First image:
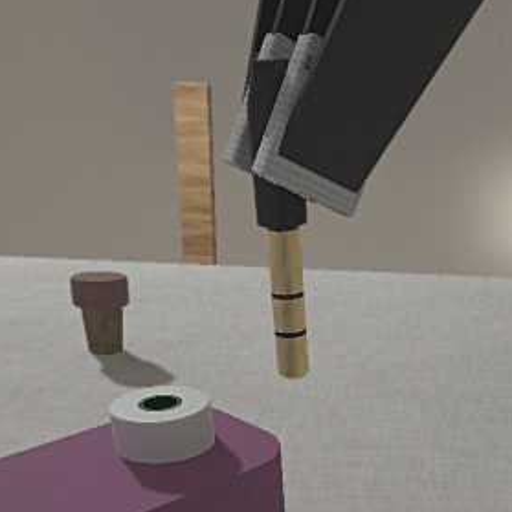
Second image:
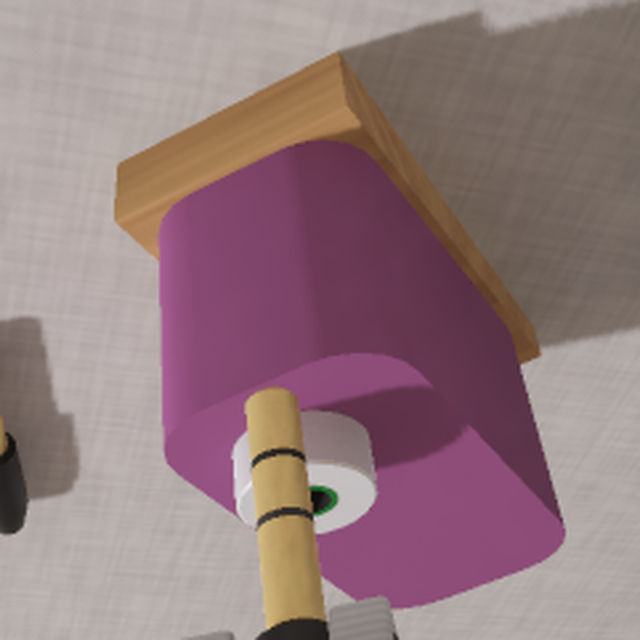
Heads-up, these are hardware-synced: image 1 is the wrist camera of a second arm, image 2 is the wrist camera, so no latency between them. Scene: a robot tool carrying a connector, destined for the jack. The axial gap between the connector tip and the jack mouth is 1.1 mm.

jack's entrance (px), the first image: (160, 403)
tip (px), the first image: (293, 375)
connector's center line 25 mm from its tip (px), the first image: (284, 250)
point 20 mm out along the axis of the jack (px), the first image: (145, 300)
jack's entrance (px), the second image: (307, 501)
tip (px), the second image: (271, 397)
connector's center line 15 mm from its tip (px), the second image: (283, 509)
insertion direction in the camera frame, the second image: [-0.14, -0.71, 0.69]
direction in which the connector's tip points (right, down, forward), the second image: [-0.15, -0.72, 0.67]
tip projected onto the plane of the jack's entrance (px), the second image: (270, 389)
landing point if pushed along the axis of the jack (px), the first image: (294, 380)
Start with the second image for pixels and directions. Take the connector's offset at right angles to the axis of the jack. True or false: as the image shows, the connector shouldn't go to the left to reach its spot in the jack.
True
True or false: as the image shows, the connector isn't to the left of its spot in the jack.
False
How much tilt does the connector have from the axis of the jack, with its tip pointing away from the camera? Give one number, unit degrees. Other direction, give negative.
-1
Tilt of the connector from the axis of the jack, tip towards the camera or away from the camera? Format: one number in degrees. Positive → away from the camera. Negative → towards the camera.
-1
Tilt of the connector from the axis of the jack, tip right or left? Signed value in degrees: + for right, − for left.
-1
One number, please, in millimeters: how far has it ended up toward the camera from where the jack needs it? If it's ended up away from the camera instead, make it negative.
+27.5 mm
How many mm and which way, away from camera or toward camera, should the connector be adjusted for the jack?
27.5 mm away from the camera.
